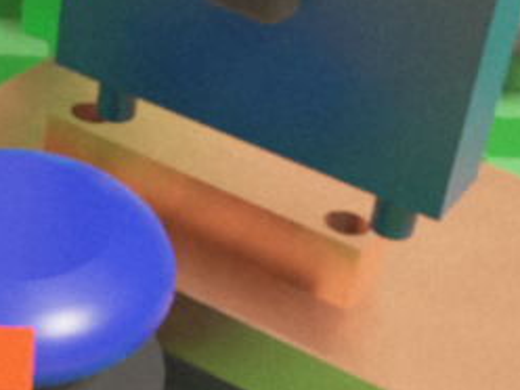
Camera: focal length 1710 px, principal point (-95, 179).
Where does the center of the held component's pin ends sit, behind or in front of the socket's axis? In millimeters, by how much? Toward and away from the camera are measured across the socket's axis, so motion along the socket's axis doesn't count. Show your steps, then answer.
Leading end at (247, 170), socket at (214, 165)
Gap along the axis ≈ 7.5 mm
Pushed straight in, it lands at (237, 212)
Its miss has a component of 41.0 px toward the viewer
Scale that way ≈ 3.26 px/mm
Offset = 41.0 / 3.26 = 12.6 mm
So: in front, 12.6 mm
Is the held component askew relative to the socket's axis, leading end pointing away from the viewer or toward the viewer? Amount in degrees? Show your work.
If it were straight, the held component would be seen about 61° from end-on
It's seen about 56° from end-on
Its rear end leans 61 - 56 = 5° toward the viewer, so its leading end points away from the viewer
So: away, 5 degrees
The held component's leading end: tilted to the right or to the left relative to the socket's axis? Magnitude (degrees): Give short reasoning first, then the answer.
Leading end at (247, 170)
20 mm back along its center line: (267, 54)
If it were straight, that would be at (273, 50)
The difference has a component of 4.6 px to the left
At about 7.19 px/mm, that's 4.6 / 7.19 = 0.6 mm
Its rear end leans asin(0.6 / 20) = 2° that way, so its leading end points to the right
So: right, 2 degrees
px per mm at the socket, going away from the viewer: 3.1
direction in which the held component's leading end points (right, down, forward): [-0.03, 0.81, 0.58]
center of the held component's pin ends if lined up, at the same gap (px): (222, 124)
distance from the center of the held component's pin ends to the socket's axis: 13.5 mm
